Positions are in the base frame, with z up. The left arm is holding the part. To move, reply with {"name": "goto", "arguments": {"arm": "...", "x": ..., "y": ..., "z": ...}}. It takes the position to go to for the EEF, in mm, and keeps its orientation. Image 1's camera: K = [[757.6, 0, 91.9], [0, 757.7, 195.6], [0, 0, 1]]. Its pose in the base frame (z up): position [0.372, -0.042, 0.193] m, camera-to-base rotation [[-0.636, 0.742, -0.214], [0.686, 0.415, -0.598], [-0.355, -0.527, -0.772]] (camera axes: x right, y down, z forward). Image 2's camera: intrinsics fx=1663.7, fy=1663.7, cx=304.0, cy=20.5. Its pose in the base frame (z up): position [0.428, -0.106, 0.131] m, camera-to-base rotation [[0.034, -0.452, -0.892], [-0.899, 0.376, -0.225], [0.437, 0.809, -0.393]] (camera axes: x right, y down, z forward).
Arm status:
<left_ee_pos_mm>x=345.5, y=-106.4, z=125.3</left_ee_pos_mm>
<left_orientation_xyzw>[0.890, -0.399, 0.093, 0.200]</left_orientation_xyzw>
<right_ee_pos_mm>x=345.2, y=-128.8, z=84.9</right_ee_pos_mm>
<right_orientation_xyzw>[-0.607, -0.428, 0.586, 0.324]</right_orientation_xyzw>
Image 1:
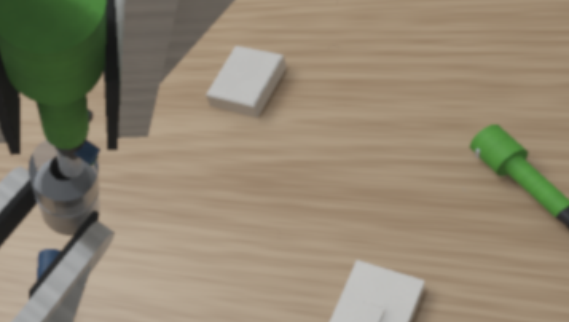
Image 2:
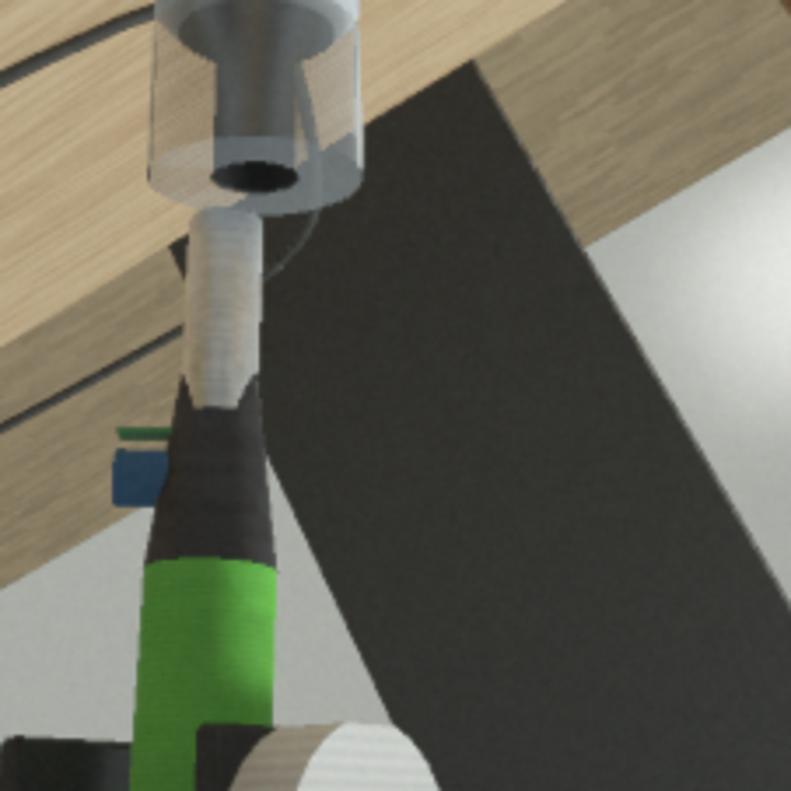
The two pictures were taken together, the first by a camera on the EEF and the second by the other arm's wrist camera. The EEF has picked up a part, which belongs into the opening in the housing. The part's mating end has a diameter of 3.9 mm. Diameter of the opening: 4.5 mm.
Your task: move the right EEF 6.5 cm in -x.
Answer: {"name": "goto", "arguments": {"arm": "right", "x": 280.2, "y": -128.8, "z": 84.9}}
